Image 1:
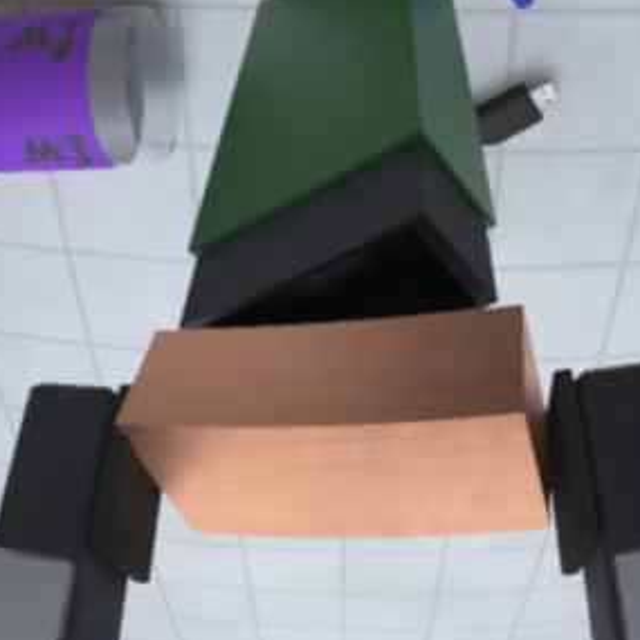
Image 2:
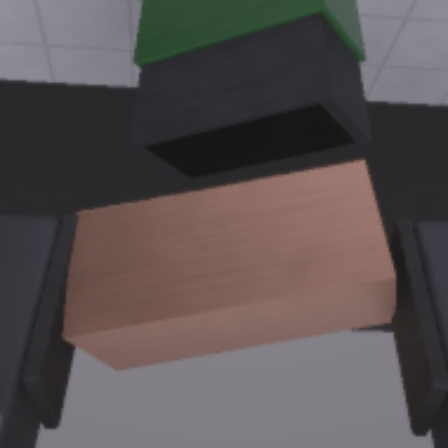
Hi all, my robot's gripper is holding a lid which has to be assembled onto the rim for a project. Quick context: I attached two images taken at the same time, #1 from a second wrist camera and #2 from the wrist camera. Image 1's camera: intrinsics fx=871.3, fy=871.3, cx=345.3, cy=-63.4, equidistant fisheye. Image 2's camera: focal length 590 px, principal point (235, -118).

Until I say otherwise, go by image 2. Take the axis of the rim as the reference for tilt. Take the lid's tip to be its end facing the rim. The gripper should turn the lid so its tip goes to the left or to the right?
So the tip goes to the right.

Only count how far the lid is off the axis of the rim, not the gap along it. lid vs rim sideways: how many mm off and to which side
3 mm, left

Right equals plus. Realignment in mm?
3 mm

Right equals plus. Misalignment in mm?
-3 mm

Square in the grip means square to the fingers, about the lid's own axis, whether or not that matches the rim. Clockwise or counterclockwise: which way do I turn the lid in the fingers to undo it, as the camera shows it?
clockwise

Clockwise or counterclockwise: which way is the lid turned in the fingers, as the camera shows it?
counterclockwise

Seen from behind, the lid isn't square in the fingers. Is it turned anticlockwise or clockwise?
anticlockwise

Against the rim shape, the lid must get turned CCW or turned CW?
CCW

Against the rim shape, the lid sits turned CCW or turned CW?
CW
